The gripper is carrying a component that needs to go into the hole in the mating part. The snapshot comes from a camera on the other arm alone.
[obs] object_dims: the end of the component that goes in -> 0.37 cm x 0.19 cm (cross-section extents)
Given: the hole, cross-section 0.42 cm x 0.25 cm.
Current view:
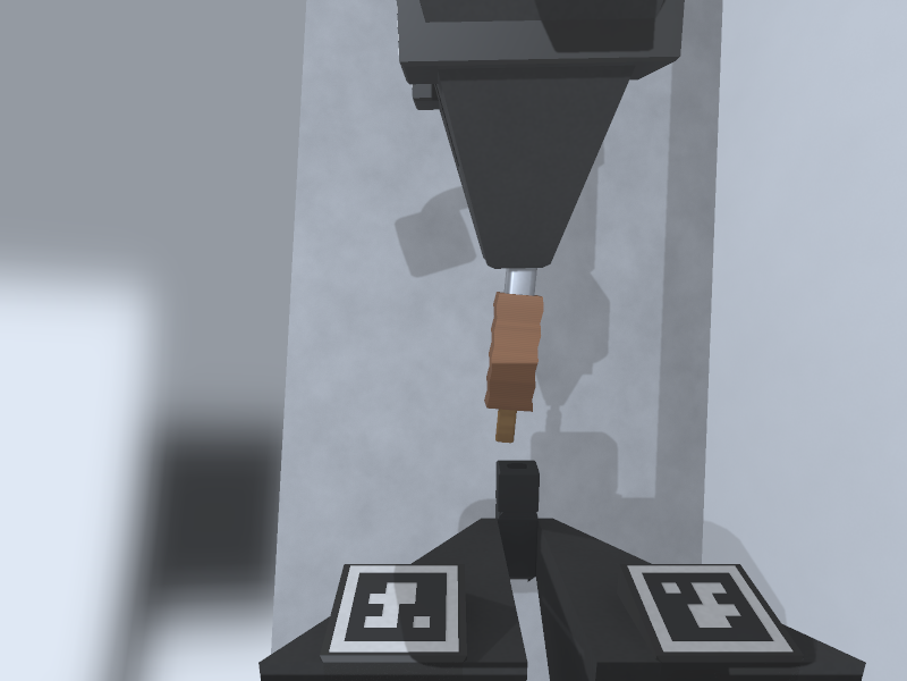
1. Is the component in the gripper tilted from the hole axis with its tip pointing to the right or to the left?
left

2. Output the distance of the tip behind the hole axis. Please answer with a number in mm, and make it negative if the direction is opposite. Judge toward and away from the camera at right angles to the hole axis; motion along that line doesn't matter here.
2.6

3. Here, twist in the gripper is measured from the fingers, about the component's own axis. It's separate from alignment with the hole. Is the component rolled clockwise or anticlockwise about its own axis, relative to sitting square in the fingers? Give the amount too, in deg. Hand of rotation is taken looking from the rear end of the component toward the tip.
Hard to tell from this view: probably between 5 deg clockwise and 24 deg anticlockwise. I'd look again from closer, or from another side.

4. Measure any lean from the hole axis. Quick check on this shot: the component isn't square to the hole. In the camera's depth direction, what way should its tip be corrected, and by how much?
Away from the camera, 7°

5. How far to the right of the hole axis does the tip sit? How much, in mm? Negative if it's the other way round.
-2.7

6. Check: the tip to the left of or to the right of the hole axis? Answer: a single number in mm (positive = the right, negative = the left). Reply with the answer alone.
-2.7

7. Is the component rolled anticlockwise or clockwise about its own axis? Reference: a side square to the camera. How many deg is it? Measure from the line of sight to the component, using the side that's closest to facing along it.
Hard to tell from this view: somewhere between 5 deg anticlockwise and 33 deg anticlockwise. I'd look again from closer, or from another side.

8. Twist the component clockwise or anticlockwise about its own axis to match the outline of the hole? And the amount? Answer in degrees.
Can't tell exactly from this view: somewhere between 14 deg clockwise and 14 deg anticlockwise. I'd look again from closer, or from another side.
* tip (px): (504, 441)
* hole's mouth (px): (517, 466)
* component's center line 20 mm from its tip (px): (514, 341)
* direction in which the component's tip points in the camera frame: [-0.09, 0.99, 0.12]
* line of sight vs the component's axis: 74 deg
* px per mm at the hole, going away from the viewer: 2.3
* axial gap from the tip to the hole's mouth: 4.0 mm
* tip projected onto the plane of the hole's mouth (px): (504, 459)
